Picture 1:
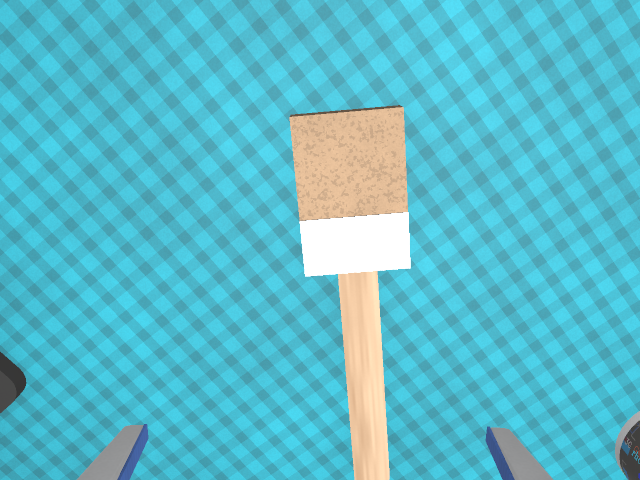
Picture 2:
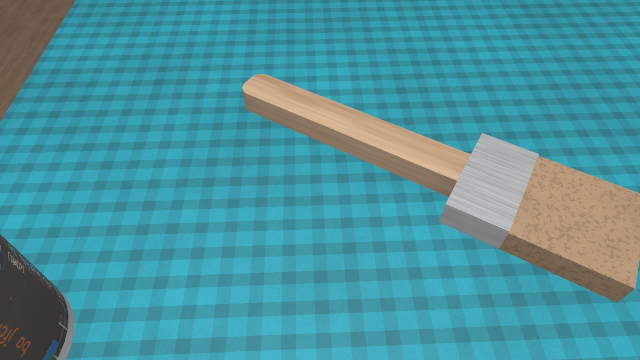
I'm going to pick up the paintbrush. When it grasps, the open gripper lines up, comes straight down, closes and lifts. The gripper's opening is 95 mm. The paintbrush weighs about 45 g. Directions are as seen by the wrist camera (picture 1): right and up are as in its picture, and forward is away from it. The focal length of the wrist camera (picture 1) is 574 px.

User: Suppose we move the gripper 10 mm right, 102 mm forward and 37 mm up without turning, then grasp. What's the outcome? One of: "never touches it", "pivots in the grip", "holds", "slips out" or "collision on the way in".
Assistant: holds
